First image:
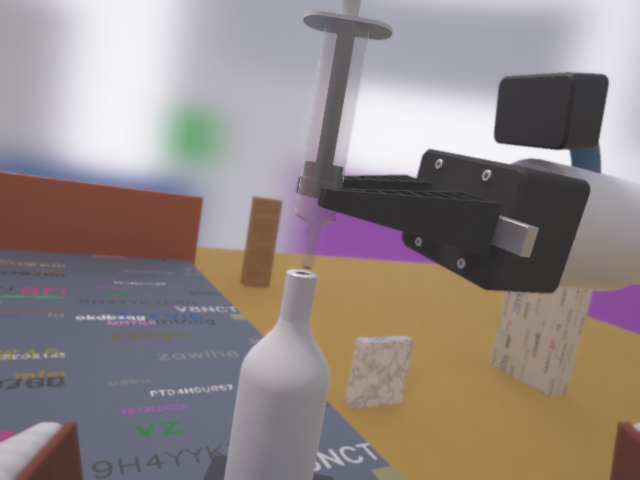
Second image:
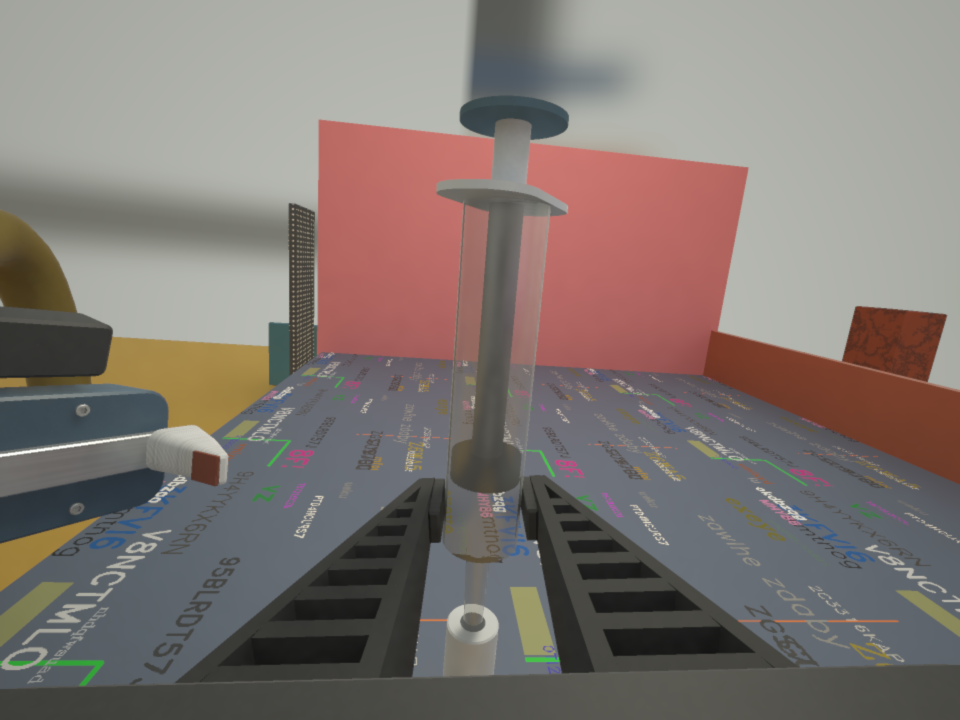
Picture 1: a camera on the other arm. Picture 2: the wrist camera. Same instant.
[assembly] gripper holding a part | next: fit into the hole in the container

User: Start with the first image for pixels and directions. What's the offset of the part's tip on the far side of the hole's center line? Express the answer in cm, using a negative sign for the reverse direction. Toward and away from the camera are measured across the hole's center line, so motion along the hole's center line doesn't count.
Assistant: 0.1
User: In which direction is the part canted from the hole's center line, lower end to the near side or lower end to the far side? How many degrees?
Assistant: 0°
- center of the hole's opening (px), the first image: (302, 273)
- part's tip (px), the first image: (306, 267)
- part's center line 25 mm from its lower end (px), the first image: (316, 209)
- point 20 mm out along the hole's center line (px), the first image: (310, 226)
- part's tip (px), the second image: (473, 618)
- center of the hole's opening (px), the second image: (472, 621)
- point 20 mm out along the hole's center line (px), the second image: (479, 551)
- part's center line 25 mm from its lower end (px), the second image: (480, 527)
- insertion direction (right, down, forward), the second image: [-0.08, 0.98, 0.20]
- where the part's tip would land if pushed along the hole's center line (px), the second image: (472, 626)
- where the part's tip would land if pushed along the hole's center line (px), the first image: (305, 273)
